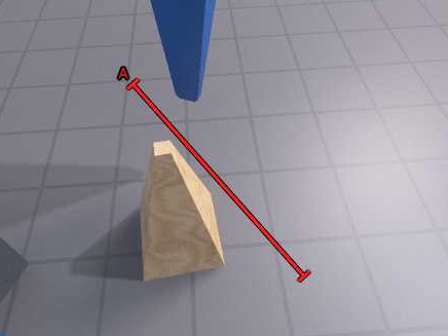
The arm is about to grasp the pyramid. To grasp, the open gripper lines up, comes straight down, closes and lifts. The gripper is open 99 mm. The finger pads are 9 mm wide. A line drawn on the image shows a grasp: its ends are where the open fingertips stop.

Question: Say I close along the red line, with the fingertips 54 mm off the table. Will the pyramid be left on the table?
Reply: Yes
